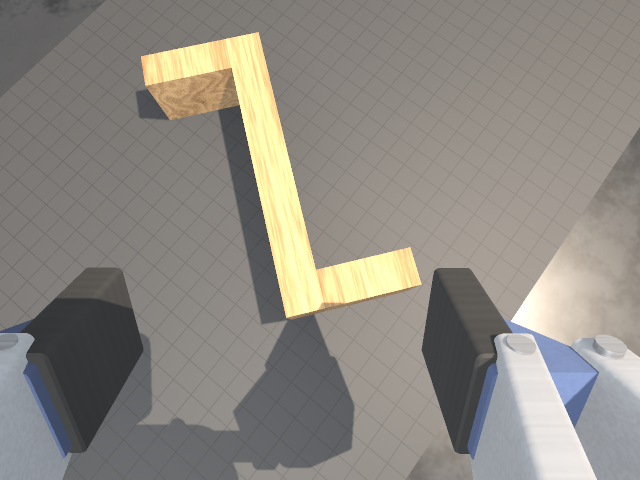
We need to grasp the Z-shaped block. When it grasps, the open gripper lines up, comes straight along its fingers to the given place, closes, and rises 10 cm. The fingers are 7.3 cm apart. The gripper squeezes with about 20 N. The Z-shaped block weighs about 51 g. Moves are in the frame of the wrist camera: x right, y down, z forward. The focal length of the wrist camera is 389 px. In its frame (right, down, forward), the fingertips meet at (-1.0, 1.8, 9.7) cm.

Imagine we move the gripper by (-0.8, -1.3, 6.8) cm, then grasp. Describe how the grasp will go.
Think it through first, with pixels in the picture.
Open fingertips: (191, 250) and (363, 250)
Their height above the table: 1.4 cm
Way in: a finger hits the Z-shaped block at (369, 297).
Answer: A finger hits the Z-shaped block on the way in.
